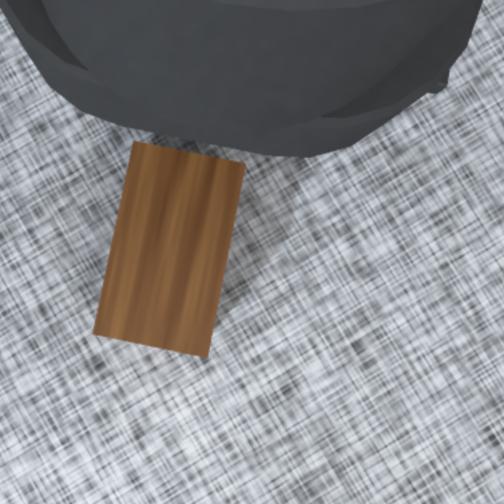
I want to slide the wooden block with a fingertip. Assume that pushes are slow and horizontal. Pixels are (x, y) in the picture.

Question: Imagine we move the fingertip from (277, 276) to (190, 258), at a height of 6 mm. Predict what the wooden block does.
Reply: It slides along with almost no turn.
